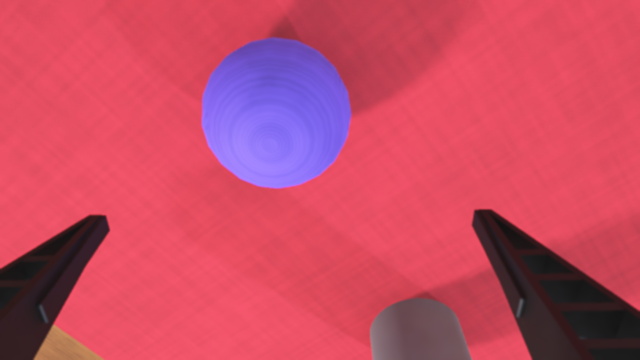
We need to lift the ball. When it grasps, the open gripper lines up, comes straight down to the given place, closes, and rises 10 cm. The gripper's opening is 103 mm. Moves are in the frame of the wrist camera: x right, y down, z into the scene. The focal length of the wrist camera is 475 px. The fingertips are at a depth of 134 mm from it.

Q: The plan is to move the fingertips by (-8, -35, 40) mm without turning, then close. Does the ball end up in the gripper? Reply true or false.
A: true

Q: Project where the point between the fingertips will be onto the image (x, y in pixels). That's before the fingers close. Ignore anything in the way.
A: (275, 114)

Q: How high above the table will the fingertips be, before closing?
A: 35 mm
